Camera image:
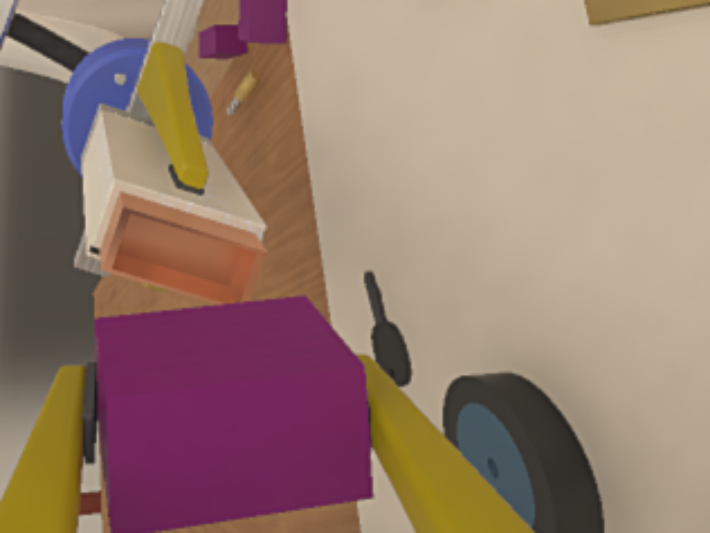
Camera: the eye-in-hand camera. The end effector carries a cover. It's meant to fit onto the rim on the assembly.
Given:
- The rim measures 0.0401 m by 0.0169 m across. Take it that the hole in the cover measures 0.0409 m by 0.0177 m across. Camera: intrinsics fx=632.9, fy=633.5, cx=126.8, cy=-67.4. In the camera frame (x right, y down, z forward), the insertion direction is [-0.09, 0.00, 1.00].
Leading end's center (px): (204, 359)
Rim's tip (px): (185, 260)
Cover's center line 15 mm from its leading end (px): (225, 408)
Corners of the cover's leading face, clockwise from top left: (94, 317), (304, 294), (311, 400), (97, 429)
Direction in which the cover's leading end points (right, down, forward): [-0.13, 0.08, 0.99]
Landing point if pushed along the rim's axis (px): (175, 268)

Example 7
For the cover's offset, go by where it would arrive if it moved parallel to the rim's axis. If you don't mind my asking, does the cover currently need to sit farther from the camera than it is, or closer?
closer

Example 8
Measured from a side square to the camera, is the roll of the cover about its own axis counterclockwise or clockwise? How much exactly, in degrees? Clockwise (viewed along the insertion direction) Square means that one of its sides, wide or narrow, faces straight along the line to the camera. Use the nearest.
21° clockwise

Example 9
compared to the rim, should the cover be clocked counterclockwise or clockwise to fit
clockwise

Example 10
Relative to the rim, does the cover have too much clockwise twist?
No.

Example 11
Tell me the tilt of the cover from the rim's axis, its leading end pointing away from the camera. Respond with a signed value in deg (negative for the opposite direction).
4

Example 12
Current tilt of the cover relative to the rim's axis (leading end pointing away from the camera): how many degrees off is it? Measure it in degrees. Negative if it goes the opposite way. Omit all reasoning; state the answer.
4
